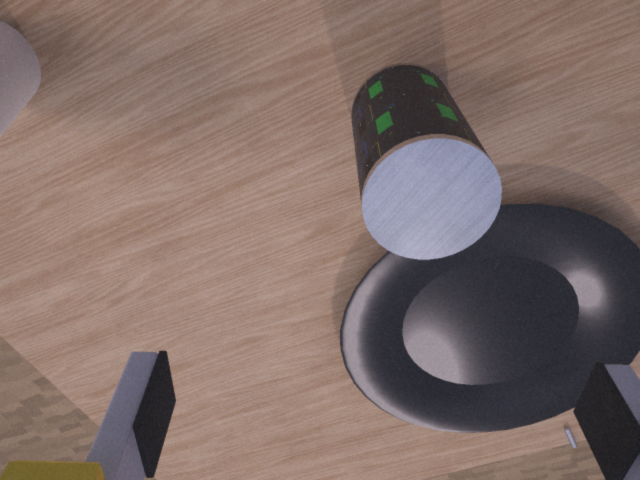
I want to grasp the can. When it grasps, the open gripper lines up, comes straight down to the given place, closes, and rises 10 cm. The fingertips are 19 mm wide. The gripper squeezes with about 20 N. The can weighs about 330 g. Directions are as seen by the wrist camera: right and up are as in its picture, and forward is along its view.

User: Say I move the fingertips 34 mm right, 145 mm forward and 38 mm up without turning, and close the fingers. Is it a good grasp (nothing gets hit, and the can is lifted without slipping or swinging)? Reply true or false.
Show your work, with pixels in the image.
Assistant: Open fingertips: [310, 234] and [510, 240]
Their height above the table: 103 mm
Way in: clear.
The fingers overlap it by 19 mm from their tips.
They meet a corner or a slope.
That's too steep for friction to hold.
Answer: false
